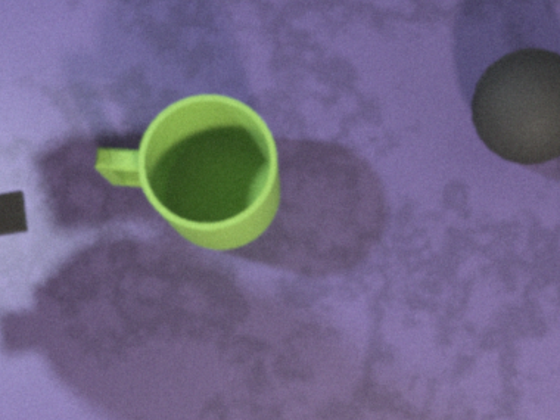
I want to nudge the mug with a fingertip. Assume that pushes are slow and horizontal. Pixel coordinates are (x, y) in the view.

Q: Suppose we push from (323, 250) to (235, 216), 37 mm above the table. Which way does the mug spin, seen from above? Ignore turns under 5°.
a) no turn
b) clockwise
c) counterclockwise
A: b
